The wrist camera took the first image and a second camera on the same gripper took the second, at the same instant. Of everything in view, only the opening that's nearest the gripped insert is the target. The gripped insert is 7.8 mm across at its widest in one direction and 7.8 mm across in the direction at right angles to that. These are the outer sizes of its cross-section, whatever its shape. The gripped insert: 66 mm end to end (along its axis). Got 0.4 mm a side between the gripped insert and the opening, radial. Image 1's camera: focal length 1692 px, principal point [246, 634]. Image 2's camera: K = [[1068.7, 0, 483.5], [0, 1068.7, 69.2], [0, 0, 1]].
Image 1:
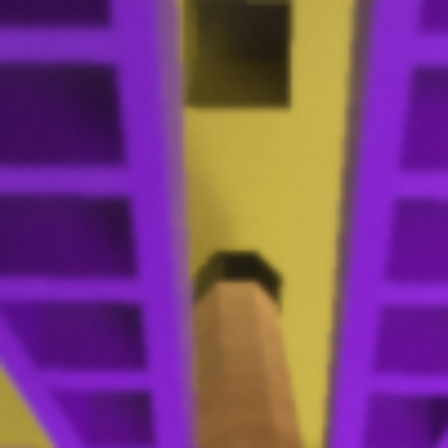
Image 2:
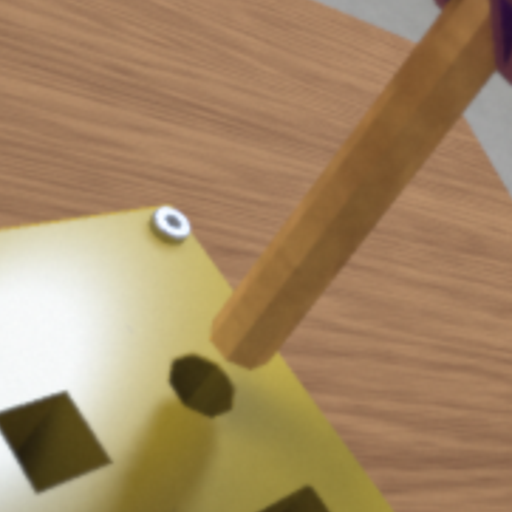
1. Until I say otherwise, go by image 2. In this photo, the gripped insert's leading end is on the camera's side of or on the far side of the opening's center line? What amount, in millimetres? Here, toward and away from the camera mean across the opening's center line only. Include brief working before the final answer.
Image 2: tip at [240, 342], opening at [202, 384]
Image 1: tip at [235, 323], opening at [236, 294]
Let g be the gap along the axis, d the offset away from image 2's camera, and s the offset to the right in image 2
s ≈ 0.1 mm
In image 2 it looks 6.3 mm out along the axis: 0.77 g + 0.64 d = 6.3
In image 1 it looks 2.6 mm out along the axis: 0.29 g + 0.88 d + 0.39 s = 2.6
Solving: g = 7.9 mm, d = 0.3 mm
Answer: 0.3 mm to the far side
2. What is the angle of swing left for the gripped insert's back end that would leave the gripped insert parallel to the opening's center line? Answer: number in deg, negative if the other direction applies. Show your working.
Tip at [240, 342]
30 mm back along its center line: [375, 163]
If it were straight, that would be at [387, 171]
The difference has a component of 14.1 px left
At about 8.92 px/mm, that's 14.1 / 8.92 = 1.6 mm
Its back end leans asin(1.6 / 30) = 3° that way, so its tip points right
Answer: -3
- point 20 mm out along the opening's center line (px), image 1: [232, 361]
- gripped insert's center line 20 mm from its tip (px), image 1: [242, 390]
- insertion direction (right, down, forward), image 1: [0.01, -0.47, 0.88]
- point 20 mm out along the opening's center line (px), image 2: [294, 277]
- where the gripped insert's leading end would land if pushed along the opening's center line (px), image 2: [204, 383]
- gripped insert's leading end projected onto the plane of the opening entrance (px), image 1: [236, 298]
